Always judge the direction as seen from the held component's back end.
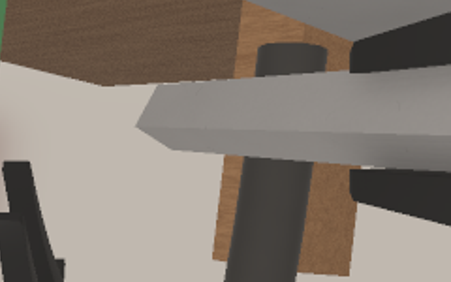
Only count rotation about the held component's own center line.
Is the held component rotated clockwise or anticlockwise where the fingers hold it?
Clockwise
